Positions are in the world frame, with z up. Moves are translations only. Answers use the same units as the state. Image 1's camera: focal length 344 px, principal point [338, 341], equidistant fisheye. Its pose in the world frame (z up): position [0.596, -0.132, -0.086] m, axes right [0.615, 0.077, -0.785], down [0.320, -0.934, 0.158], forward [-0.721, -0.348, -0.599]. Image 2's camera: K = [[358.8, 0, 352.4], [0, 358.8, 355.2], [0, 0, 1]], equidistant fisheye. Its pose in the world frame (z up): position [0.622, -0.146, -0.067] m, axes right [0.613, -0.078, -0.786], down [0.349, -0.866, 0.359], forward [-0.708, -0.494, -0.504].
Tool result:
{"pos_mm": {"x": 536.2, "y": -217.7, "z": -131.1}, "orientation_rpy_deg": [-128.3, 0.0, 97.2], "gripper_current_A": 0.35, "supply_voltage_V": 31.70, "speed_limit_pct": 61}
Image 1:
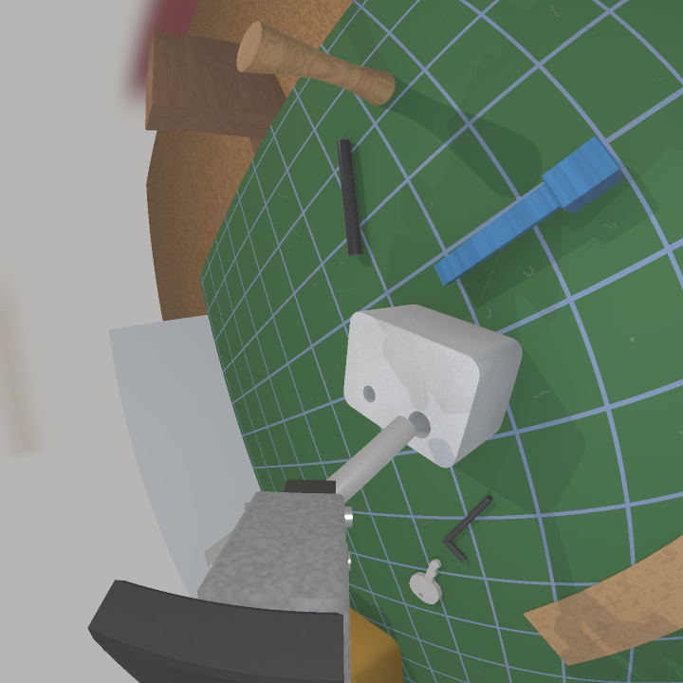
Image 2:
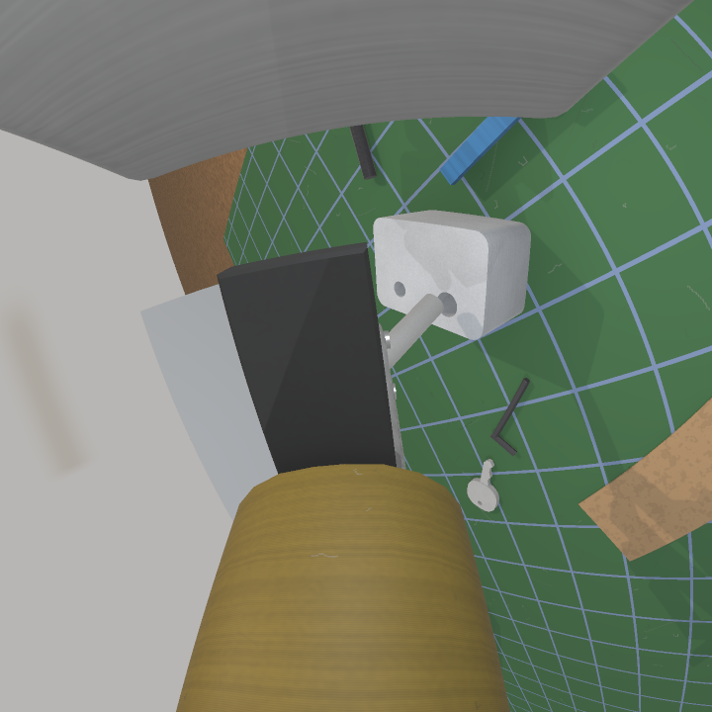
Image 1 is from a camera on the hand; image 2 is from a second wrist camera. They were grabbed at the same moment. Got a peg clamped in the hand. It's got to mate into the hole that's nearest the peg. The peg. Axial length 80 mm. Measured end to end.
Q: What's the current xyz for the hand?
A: {"x": 536.2, "y": -217.7, "z": -131.1}
